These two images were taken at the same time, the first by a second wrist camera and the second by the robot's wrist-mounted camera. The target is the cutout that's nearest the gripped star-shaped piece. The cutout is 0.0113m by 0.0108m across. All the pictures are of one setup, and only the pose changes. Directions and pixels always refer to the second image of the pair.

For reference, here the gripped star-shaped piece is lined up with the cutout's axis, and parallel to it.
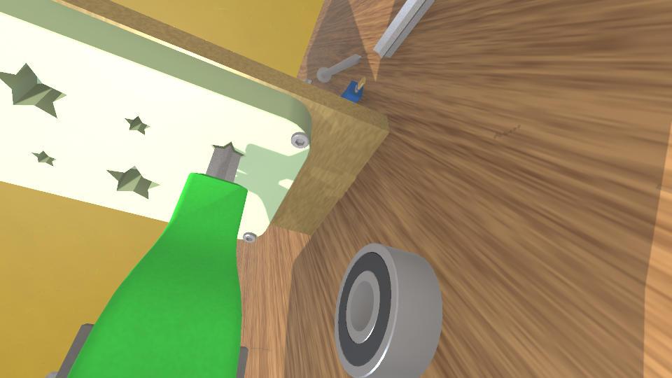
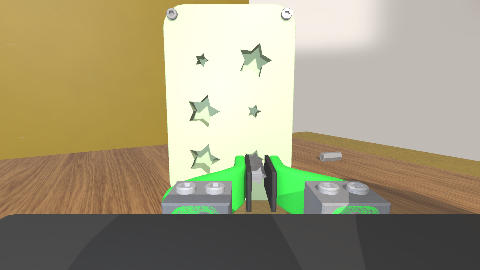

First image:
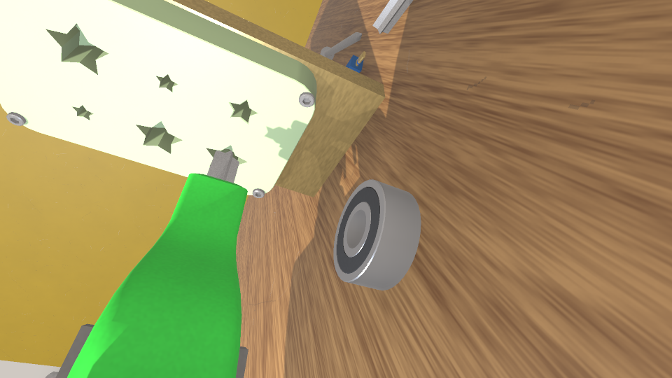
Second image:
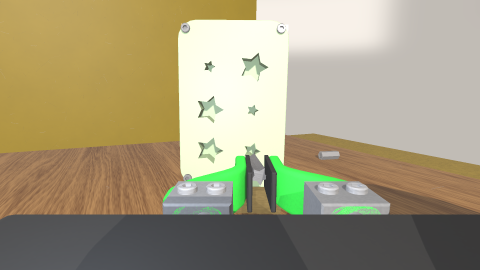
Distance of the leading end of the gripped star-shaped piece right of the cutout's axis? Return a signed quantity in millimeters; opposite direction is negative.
-1.4

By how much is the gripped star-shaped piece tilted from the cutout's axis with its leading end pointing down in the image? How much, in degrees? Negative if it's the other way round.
+0.1

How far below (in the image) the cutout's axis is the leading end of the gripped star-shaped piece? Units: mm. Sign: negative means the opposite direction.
-0.5

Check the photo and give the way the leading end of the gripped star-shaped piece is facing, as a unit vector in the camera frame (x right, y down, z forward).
[-0.10, -0.14, 0.99]

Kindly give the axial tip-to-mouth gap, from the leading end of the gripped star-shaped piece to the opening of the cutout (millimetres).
26.1 mm
